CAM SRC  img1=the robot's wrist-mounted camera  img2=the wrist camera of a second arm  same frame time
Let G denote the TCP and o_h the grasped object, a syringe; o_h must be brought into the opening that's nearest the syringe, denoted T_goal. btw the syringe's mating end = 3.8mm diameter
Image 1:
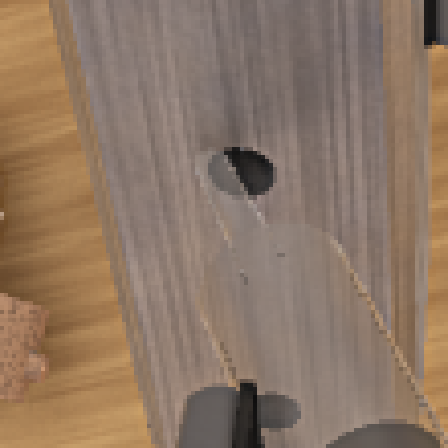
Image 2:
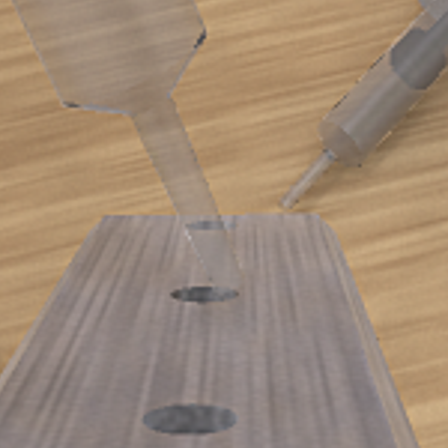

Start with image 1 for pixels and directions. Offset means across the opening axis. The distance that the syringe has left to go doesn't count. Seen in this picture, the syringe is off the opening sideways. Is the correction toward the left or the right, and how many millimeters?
Toward the right, 2.9 mm

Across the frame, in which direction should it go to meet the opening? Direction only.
right

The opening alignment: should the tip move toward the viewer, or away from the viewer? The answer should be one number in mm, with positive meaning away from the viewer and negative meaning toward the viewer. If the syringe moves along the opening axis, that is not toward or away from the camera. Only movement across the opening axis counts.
1.8

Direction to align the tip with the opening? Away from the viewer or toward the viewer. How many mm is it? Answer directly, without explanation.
Away, 1.8 mm

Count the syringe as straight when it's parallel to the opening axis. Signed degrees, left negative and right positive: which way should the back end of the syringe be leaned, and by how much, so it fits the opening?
-20.1°

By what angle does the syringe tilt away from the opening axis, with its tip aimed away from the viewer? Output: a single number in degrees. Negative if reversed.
14.5

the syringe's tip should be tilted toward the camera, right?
yes
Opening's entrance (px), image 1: (241, 173)
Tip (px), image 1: (211, 164)
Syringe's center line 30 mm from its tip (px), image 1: (310, 361)
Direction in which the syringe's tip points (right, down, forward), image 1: [-0.33, -0.67, 0.66]
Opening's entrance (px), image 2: (204, 294)
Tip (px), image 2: (230, 284)
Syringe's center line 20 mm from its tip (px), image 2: (133, 67)
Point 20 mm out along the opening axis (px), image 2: (201, 58)
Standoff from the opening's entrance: 1.4 mm
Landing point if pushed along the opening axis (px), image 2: (230, 300)
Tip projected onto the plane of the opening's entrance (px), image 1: (213, 153)

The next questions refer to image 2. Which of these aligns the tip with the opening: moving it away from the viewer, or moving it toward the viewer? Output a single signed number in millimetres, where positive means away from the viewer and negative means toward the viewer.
2.4

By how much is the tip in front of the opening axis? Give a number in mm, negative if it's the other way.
2.4
